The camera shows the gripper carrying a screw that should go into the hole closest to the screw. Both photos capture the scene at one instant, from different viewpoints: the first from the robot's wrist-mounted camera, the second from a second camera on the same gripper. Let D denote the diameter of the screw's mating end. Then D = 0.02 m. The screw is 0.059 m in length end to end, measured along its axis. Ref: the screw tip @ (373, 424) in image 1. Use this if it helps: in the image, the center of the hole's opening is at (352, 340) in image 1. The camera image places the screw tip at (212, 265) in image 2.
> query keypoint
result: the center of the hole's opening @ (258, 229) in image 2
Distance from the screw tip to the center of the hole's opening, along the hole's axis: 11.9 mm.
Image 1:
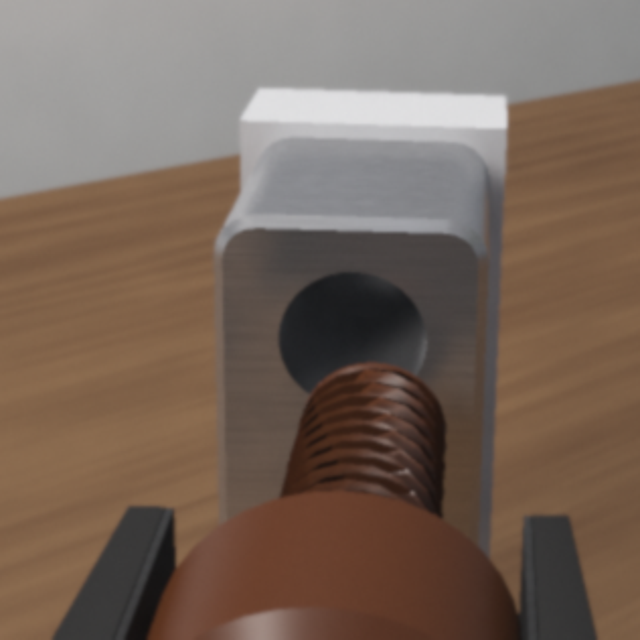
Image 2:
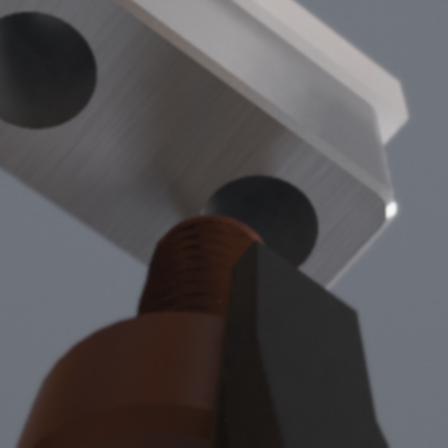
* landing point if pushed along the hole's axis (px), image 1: (381, 379)
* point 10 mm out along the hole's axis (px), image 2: (257, 261)
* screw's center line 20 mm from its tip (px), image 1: (359, 520)
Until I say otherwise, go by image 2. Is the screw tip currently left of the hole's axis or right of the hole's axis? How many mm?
7.3 mm left
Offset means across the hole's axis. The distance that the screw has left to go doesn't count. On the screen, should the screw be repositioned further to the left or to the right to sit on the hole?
It should be repositioned further to the right.
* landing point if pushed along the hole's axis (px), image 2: (216, 226)
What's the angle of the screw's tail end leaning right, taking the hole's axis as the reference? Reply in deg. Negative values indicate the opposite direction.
-2
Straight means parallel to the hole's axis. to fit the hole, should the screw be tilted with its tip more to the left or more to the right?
left
